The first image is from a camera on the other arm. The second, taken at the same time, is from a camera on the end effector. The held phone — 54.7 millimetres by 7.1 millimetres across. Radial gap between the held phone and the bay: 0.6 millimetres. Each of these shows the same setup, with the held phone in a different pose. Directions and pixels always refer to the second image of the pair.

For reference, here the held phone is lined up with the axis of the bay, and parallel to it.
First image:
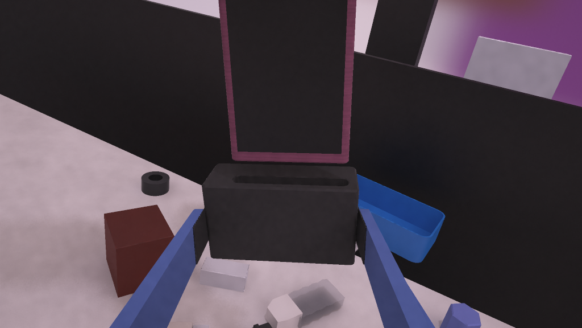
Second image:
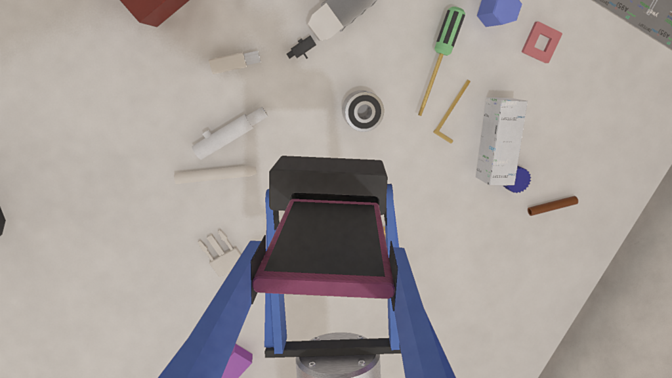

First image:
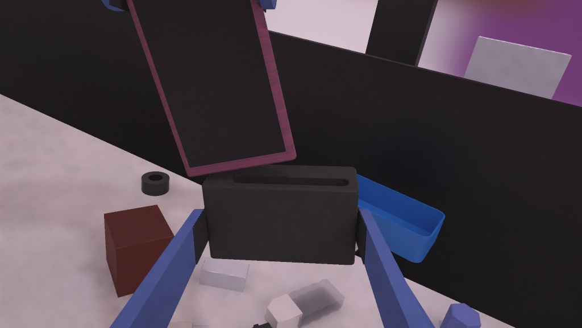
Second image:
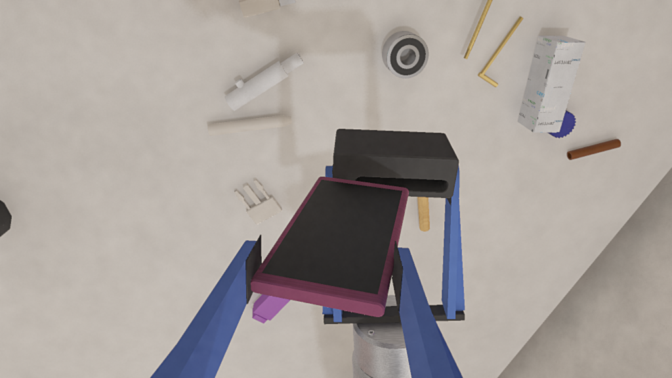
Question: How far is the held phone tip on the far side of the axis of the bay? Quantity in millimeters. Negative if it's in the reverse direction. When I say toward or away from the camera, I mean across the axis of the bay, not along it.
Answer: -5
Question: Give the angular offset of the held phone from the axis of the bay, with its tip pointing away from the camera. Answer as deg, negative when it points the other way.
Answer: 3
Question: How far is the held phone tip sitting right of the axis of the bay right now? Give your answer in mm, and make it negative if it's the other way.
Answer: -23

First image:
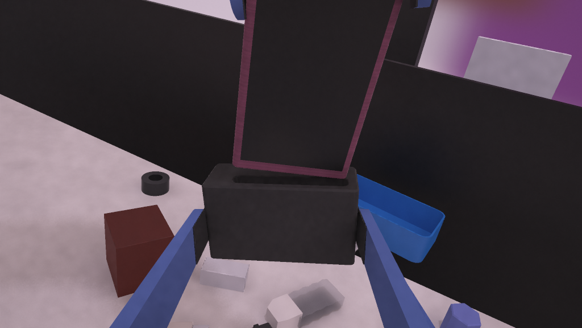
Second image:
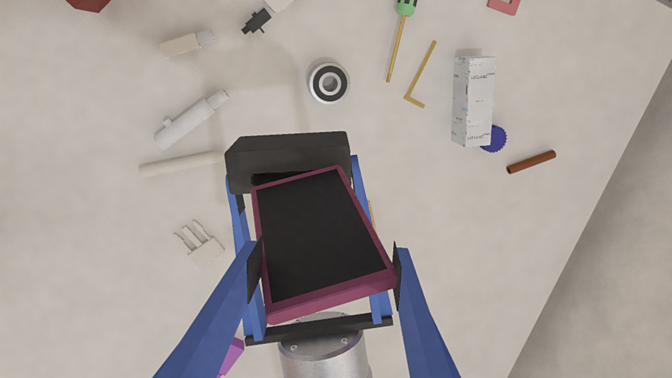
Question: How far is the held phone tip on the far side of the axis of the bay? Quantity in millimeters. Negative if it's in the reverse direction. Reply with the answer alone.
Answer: 0
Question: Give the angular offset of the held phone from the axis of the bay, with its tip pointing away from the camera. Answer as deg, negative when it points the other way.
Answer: -8
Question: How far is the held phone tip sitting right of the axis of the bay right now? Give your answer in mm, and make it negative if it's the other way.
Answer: 0

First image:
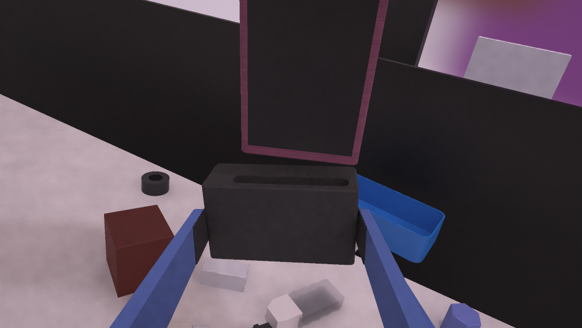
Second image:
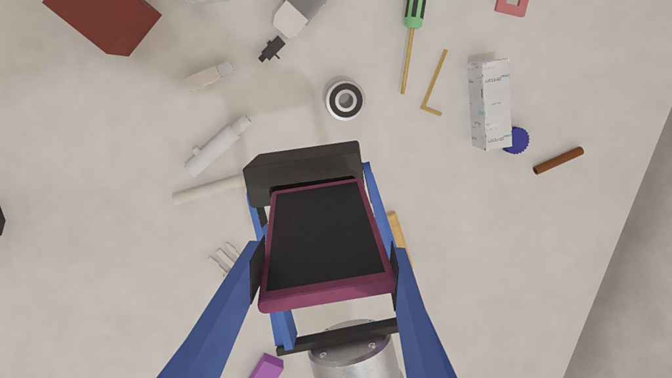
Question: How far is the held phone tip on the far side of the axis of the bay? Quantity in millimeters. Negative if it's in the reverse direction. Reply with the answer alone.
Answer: -3
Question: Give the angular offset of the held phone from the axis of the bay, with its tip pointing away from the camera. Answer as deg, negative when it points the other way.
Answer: -6
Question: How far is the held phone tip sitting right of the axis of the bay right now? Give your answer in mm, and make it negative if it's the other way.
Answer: 3

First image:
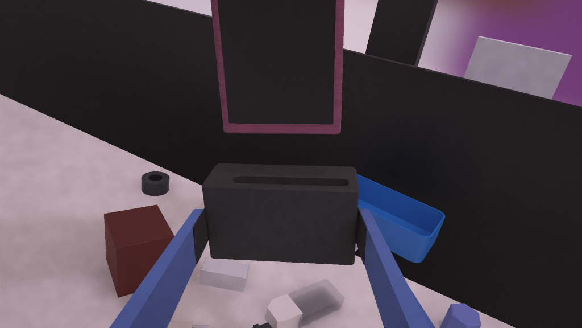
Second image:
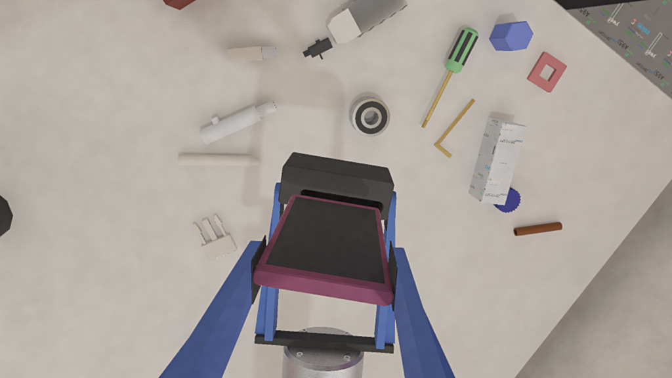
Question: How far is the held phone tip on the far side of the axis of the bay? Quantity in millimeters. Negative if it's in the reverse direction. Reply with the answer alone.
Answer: -4
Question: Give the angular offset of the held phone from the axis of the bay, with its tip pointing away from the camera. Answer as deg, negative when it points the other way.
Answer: 0
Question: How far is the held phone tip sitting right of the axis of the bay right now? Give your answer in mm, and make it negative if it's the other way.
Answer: -4

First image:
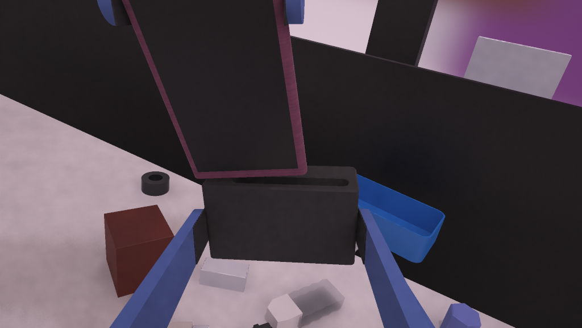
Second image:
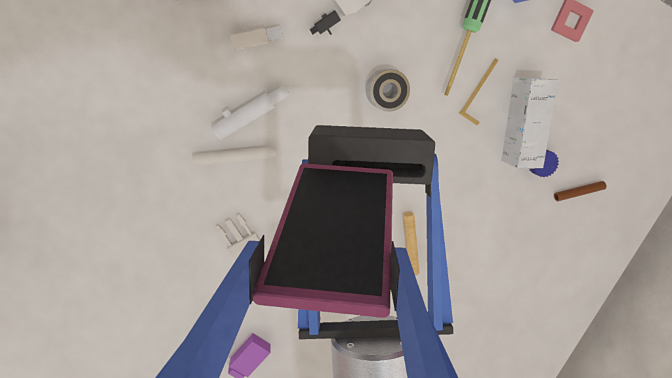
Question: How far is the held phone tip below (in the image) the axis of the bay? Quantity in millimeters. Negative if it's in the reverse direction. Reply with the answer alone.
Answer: 0
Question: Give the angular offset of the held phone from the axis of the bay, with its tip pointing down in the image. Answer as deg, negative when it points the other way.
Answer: -19
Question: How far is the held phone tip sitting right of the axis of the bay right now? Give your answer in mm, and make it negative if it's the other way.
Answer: -19
